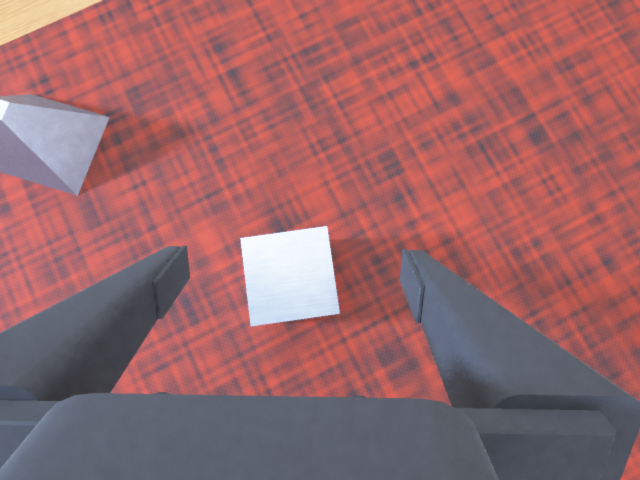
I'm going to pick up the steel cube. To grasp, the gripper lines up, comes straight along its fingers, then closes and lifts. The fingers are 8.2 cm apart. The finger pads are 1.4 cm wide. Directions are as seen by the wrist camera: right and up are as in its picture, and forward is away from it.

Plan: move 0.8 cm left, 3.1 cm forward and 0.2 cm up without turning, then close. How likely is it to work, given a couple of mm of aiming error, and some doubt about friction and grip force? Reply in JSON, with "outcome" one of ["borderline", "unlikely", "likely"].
{"outcome": "borderline"}

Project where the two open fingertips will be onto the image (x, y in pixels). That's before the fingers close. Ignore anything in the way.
[193, 252] and [371, 255]

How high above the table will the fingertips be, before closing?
4.5 cm
